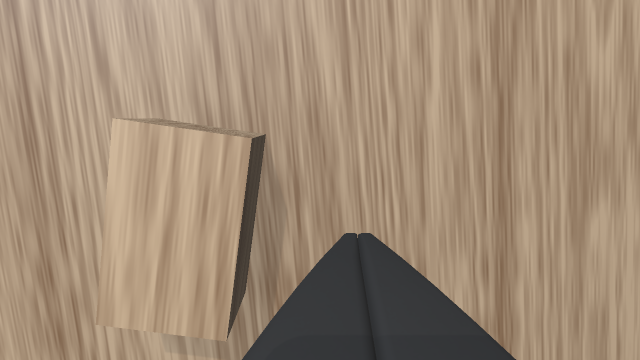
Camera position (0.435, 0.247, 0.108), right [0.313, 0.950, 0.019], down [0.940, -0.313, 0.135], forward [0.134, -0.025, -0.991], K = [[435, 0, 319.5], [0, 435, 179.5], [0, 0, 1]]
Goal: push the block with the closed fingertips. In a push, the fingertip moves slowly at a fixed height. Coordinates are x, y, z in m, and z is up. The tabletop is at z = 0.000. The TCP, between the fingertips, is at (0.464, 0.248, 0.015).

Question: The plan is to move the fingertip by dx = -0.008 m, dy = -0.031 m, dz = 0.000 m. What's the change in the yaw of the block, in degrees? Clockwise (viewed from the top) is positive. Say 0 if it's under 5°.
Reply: 31

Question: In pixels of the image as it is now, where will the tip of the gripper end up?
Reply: (211, 254)

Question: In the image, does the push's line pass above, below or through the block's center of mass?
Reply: Below it

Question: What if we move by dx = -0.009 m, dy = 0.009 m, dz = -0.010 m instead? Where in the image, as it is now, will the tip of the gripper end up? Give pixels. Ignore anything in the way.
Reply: (376, 186)

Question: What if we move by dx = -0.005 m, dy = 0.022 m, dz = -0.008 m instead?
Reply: (434, 188)

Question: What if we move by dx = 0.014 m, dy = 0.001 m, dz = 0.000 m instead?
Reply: (382, 301)
